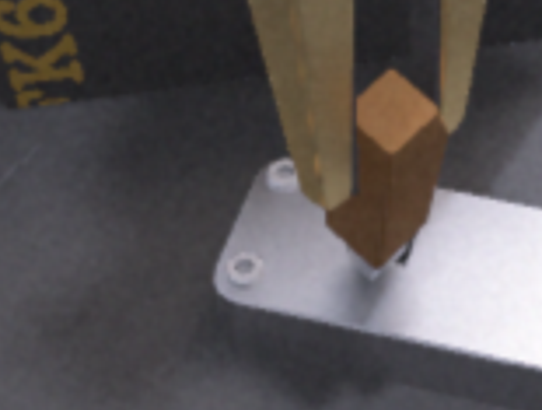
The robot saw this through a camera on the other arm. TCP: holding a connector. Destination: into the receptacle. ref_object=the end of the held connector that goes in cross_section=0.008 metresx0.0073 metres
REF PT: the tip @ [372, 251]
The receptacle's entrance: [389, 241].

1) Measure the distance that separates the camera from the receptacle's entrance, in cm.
19.7 cm
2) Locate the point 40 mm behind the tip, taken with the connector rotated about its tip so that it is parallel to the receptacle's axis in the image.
[374, 61]
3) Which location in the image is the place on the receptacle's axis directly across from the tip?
[389, 228]
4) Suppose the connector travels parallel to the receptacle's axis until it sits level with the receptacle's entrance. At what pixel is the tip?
[372, 263]
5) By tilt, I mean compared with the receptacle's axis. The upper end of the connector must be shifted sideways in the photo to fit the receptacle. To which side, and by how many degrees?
Left, 3°
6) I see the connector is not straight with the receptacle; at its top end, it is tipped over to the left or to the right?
It is tipped to the right.
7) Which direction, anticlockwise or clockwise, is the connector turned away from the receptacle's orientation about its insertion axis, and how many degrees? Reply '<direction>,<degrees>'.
clockwise,28
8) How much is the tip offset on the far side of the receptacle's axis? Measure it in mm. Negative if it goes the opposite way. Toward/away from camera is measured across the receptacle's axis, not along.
-4.8
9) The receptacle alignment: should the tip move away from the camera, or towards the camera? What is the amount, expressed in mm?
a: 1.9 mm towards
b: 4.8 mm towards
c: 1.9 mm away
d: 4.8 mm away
d
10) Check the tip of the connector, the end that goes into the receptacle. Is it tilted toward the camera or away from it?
Away from it
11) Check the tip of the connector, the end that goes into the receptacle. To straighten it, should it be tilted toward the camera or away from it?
Toward the camera
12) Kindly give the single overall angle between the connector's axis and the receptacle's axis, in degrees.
18°
